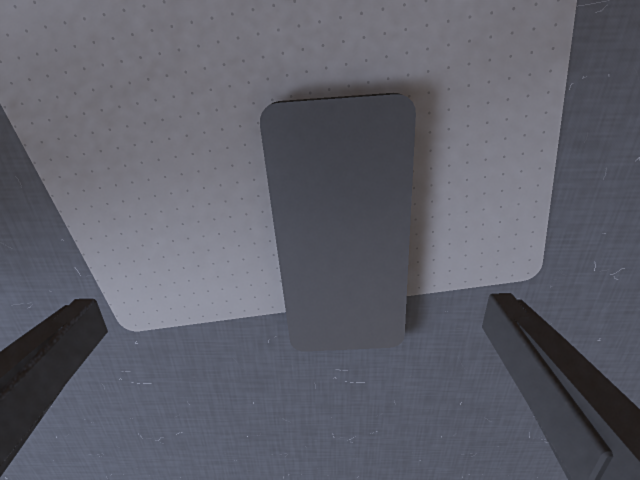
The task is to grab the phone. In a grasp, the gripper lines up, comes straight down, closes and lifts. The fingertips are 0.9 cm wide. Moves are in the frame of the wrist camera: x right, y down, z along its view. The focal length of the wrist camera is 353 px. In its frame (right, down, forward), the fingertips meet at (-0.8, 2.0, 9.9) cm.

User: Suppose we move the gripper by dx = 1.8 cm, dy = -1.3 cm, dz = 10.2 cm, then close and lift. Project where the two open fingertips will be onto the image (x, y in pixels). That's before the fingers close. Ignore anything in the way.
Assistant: (244, 254) and (432, 251)

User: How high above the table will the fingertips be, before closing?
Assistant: 1.3 cm

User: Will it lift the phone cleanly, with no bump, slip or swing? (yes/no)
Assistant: no

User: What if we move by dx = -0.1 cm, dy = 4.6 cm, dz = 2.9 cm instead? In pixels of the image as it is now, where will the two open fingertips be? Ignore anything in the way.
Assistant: (150, 422) and (444, 420)

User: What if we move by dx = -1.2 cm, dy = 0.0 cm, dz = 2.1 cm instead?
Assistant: (105, 302) and (420, 298)

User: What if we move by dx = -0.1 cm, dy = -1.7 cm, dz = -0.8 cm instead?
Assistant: (82, 255) and (497, 248)

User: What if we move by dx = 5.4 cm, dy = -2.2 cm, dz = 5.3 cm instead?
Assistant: (302, 239) and (552, 235)
